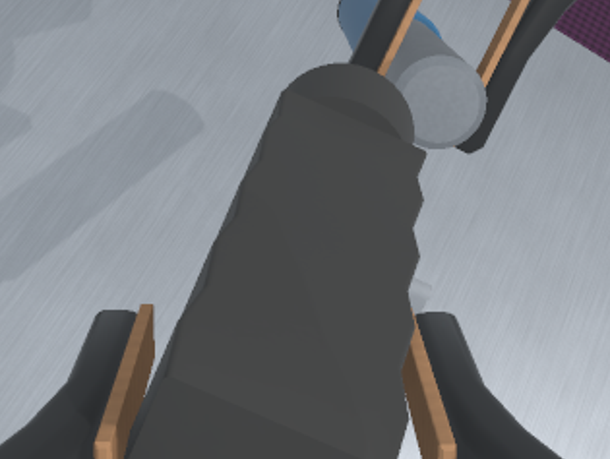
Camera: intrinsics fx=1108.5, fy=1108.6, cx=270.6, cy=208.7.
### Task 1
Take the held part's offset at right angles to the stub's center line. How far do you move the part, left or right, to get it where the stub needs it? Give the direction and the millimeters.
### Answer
15.1 mm right
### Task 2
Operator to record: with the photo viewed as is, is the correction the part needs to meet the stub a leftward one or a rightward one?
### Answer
Rightward
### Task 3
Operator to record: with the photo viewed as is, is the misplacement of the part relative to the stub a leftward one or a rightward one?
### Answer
Leftward
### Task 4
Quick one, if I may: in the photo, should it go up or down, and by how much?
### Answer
Up, 2.7 mm
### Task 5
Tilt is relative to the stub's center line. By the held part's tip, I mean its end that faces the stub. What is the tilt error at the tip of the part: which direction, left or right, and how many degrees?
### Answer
Right, 8°
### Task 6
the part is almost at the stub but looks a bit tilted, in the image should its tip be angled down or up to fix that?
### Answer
its tip should be angled down.
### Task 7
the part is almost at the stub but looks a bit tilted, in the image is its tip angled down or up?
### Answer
its tip is angled up.
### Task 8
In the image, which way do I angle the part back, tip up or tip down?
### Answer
Tip down
